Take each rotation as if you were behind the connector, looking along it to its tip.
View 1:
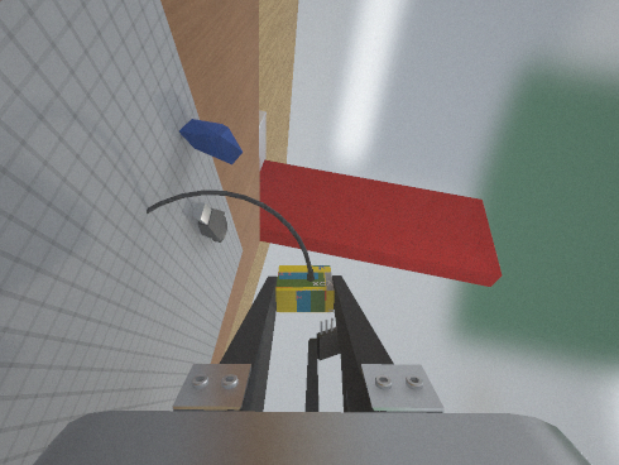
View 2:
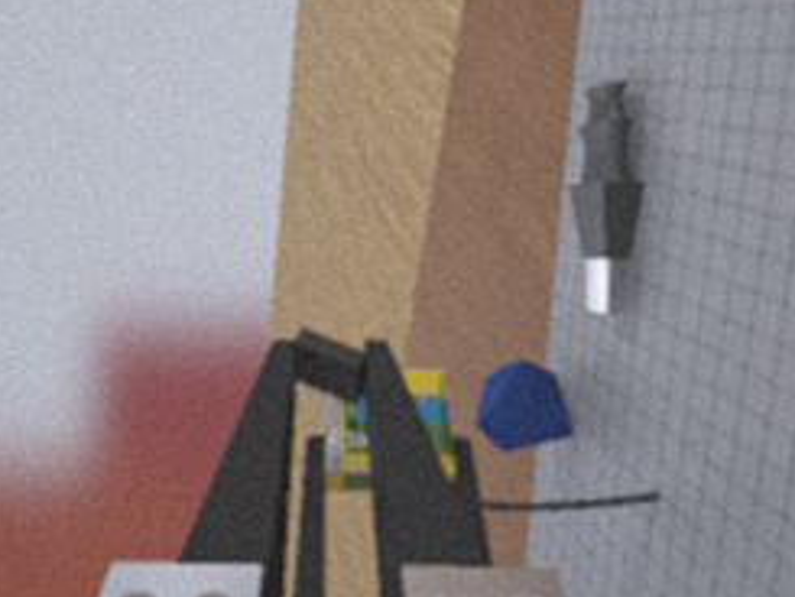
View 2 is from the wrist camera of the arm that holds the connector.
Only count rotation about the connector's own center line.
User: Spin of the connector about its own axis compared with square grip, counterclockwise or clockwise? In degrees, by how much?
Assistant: clockwise, 24.4 deg

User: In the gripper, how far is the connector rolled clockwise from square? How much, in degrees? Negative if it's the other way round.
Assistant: +24.4
